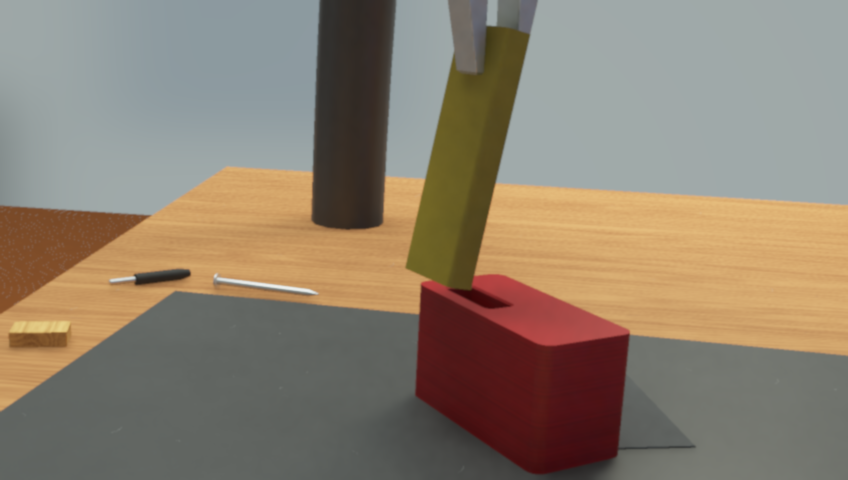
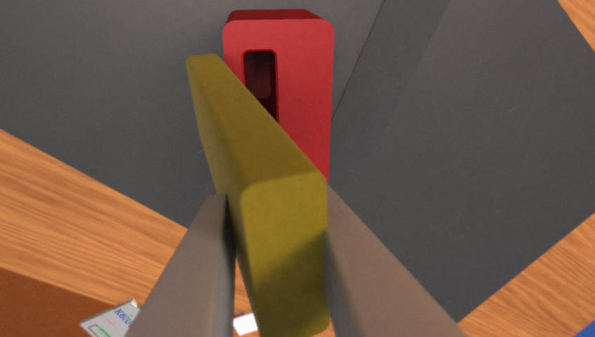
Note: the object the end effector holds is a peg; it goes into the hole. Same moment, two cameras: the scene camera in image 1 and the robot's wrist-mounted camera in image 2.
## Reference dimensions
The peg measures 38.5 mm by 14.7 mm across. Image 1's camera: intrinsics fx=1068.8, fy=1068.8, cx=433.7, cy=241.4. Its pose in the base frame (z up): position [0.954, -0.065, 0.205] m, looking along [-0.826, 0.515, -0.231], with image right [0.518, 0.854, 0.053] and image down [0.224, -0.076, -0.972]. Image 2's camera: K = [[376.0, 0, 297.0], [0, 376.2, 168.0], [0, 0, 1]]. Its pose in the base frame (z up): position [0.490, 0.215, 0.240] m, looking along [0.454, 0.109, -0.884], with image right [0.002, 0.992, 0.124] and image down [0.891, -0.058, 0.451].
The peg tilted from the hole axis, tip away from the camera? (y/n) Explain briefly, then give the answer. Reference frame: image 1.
If it were straight, the peg would be seen about 75° from end-on
It's seen about 82° from end-on
Its back end leans 82 - 75 = 7° away from the camera, so its tip points towards the camera
Answer: no
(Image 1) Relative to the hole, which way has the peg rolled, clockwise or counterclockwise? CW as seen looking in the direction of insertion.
counterclockwise
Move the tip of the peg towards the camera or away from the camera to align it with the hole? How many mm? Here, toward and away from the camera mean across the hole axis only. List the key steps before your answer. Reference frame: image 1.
Image 1: tip at [437, 278], hole at [478, 296]
Image 2: tip at [209, 98], hole at [261, 92]
Let g be the gap along the axis, d the offset away from image 1's camera, and s the offset to the right in image 1
s ≈ -20.4 mm
In image 1 it looks 7.0 mm out along the axis: 0.96 g + 0.28 d + 0.01 s = 7.0
In image 2 it looks -0.2 mm out along the axis: 0.27 g - 0.75 d + 0.6 s = -0.2
Solving: g = 11.0 mm, d = -12.1 mm
Answer: away, 12.1 mm
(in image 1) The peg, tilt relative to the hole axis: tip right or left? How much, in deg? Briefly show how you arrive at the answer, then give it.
Tip at [437, 278]
50 mm back along its center line: [460, 175]
If it were straight, that would be at [443, 174]
The difference has a component of 17.6 px right
At about 2.14 px/mm, that's 17.6 / 2.14 = 8.2 mm
Its back end leans asin(8.2 / 50) = 9° that way, so its tip points left
Answer: left, 9°
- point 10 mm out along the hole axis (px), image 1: [480, 276]
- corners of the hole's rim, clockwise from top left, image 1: [444, 287], [469, 284], [514, 305], [488, 308]
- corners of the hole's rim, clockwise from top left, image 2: [242, 51], [275, 51], [277, 129], [248, 130]
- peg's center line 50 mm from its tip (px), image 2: [227, 136]
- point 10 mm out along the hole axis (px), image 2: [261, 98]
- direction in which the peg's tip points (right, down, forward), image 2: [-0.32, -0.42, 0.85]
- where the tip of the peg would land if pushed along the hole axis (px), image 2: [211, 91]
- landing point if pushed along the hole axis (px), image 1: [436, 300]
